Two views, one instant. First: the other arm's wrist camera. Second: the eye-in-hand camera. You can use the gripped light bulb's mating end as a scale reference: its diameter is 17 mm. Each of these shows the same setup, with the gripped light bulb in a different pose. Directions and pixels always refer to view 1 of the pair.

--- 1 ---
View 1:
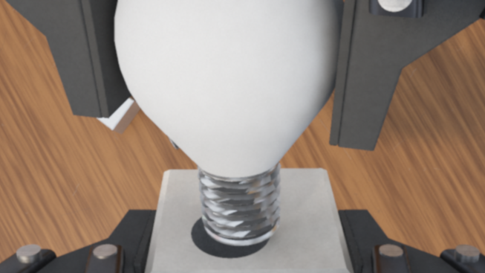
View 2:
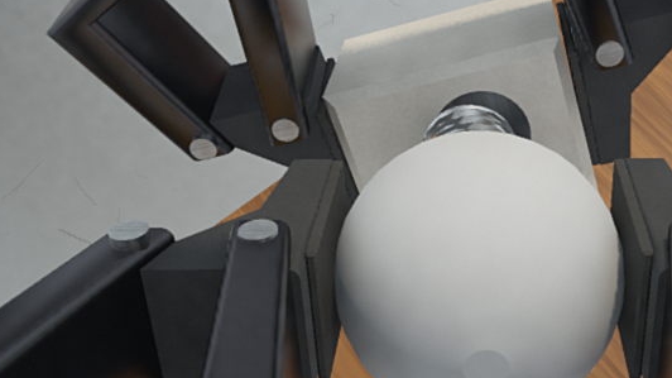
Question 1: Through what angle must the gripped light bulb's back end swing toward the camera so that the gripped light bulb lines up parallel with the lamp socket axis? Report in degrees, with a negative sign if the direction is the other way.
1
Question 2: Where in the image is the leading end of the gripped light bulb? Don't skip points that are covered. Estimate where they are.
(241, 223)
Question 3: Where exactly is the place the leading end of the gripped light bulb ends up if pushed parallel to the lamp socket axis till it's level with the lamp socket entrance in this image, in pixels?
(241, 231)
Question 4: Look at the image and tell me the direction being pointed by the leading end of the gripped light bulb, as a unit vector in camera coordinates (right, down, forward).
[0.04, 0.80, 0.60]

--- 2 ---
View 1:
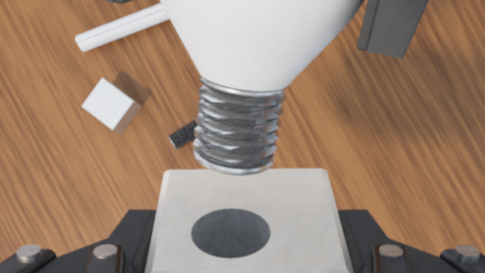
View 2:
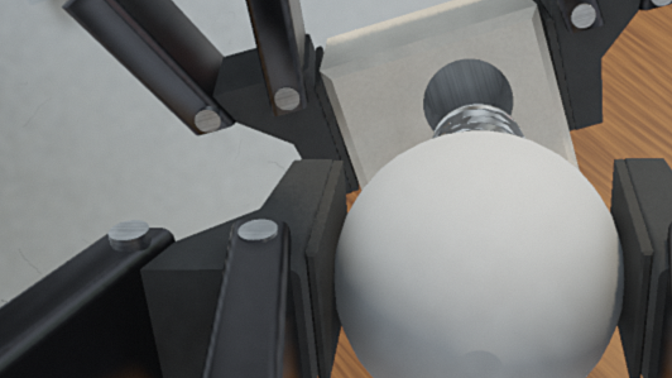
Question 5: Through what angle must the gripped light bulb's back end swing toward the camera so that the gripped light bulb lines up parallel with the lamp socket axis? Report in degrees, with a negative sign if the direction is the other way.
6
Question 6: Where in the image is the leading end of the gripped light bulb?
(233, 158)
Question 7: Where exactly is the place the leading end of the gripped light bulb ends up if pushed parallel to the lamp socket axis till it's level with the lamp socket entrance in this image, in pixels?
(234, 223)
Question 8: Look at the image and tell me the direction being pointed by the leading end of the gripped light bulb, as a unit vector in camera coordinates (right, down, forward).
[-0.14, 0.84, 0.52]

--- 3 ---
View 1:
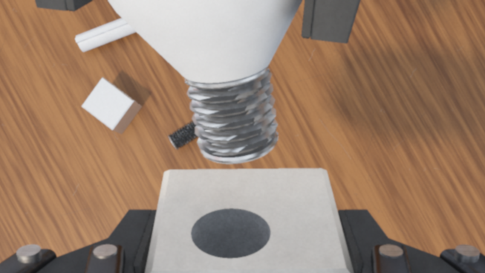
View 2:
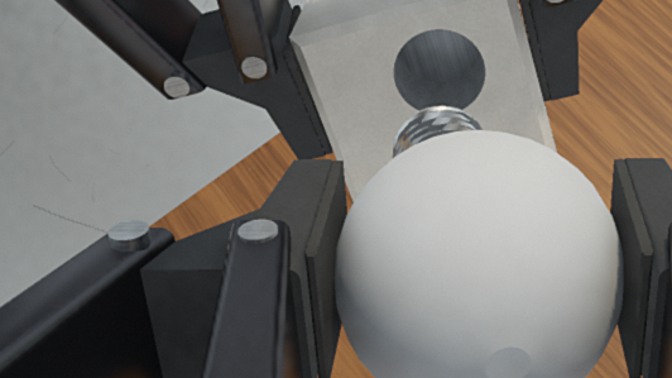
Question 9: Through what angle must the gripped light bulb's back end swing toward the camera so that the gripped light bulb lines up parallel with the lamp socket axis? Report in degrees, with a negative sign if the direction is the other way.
2
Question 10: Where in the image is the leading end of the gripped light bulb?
(239, 145)
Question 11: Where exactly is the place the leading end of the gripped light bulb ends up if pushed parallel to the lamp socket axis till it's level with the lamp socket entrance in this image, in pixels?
(239, 213)
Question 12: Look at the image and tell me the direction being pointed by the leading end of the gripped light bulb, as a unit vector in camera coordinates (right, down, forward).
[0.13, 0.81, 0.58]
